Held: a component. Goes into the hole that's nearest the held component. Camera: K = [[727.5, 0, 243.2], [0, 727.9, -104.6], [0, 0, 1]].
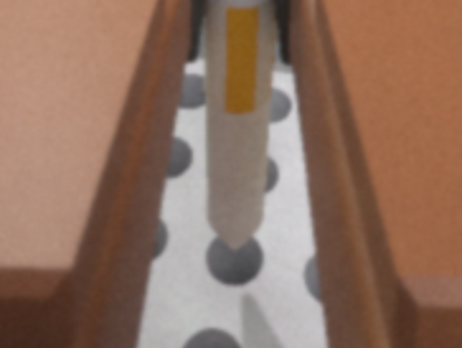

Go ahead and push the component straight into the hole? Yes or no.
Yes. It's lined up and straight, so push it straight in.
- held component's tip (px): (234, 243)
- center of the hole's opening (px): (234, 257)
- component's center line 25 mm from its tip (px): (236, 176)
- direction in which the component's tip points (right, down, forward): [-0.02, 0.83, 0.55]
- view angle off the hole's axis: 30.2 deg
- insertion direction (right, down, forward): [-0.02, 0.83, 0.55]
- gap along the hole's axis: 6.0 mm
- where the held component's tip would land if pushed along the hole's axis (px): (234, 257)
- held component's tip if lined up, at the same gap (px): (234, 242)
